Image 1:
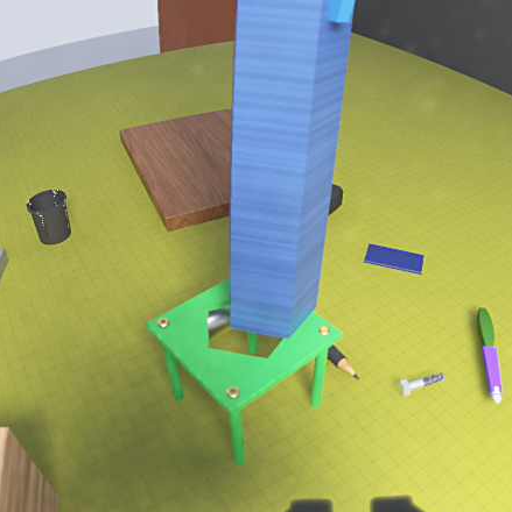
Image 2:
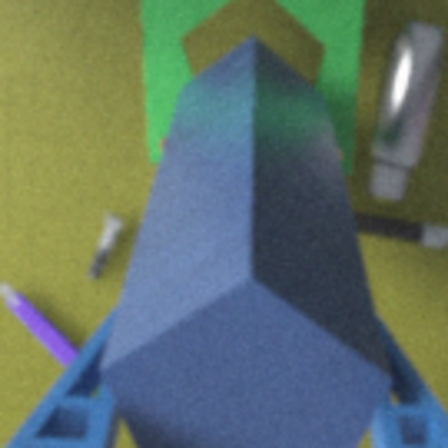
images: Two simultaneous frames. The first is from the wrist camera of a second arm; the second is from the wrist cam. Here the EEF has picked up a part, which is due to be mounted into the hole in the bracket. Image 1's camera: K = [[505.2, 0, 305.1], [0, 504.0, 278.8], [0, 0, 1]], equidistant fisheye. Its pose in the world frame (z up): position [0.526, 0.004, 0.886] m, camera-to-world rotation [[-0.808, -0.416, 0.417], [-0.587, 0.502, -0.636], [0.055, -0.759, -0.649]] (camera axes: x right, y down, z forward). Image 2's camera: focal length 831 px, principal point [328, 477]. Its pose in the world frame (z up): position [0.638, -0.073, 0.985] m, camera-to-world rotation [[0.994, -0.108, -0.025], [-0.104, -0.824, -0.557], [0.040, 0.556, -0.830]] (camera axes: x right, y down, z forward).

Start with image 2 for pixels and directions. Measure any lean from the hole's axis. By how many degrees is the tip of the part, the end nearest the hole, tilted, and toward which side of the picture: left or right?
2° to the left
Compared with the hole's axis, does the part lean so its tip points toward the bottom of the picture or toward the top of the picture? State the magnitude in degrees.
Up, 5°
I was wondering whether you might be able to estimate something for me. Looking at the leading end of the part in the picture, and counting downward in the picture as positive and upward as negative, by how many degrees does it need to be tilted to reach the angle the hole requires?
+5°
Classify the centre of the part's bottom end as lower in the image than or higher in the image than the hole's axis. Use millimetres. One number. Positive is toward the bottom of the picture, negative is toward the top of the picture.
11.5
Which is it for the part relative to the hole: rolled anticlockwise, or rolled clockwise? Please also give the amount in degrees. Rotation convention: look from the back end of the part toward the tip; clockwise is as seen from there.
0°
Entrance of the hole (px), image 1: [248, 323]
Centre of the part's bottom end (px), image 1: [269, 308]
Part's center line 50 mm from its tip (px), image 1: [275, 203]
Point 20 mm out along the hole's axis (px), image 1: [246, 287]
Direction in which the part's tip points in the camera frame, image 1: [-0.09, 0.80, 0.59]
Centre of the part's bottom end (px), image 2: [252, 116]
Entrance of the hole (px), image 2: [254, 69]
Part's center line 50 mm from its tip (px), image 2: [251, 177]
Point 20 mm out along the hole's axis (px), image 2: [251, 81]
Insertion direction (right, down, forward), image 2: [-0.04, -0.56, 0.83]
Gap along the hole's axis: 1.8 mm
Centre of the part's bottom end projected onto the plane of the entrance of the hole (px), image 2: [253, 115]
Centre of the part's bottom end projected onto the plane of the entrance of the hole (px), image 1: [268, 311]
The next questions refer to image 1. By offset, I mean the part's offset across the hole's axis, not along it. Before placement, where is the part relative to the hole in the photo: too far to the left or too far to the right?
It's too far to the right.
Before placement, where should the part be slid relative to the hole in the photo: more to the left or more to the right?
It should be slid more to the left.
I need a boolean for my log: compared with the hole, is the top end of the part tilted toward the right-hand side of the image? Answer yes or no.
yes
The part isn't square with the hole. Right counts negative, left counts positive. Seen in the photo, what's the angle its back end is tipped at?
-2°
